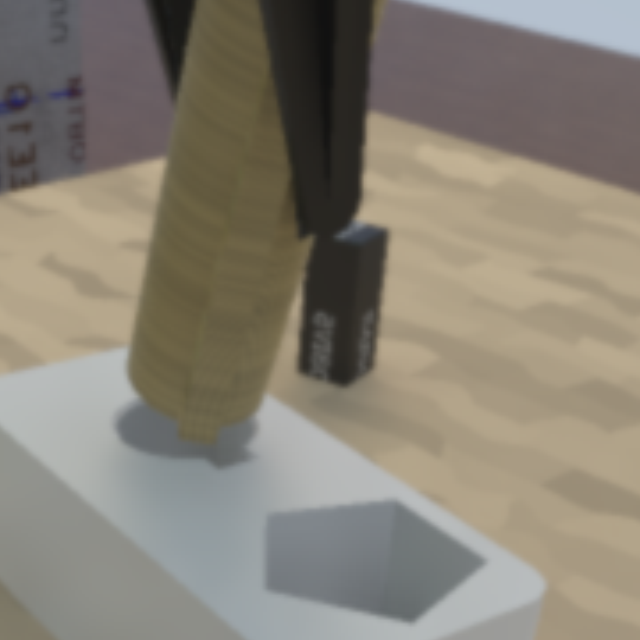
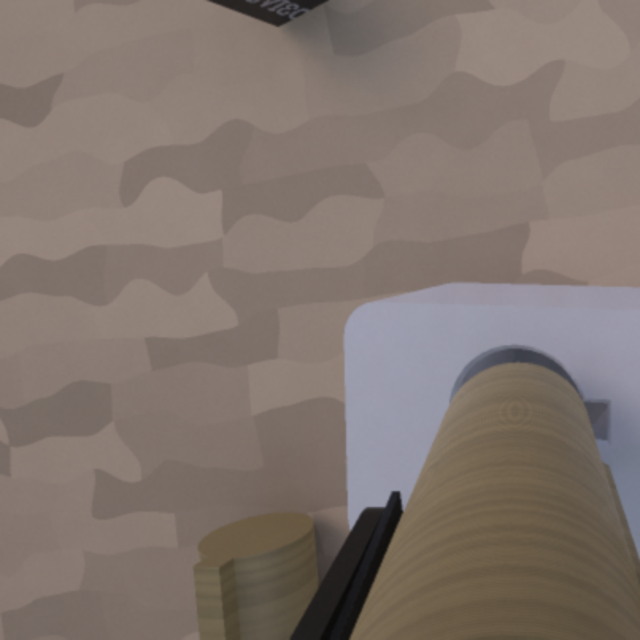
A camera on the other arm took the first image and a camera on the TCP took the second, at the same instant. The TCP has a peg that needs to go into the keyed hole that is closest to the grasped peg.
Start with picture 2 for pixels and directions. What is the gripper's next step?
Tilt the peg's rear end 18.2 degrees to the left, pivoting on its tip. Roll it 31.5 degrees anticlockwise, as seen from its rear end. Move the peg 4 mm to the left. Then guide it straight in.
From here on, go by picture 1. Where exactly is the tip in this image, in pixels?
[196, 378]
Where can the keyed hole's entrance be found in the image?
[185, 424]
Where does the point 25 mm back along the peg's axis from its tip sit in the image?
[222, 274]
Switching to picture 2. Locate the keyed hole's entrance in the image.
[517, 417]
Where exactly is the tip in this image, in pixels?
[516, 435]
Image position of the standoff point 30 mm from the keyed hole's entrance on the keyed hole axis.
[461, 465]
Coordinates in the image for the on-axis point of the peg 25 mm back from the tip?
[514, 480]
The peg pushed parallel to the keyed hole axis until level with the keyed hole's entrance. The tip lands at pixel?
[534, 418]
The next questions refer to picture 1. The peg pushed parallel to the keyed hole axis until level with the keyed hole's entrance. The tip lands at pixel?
[195, 431]
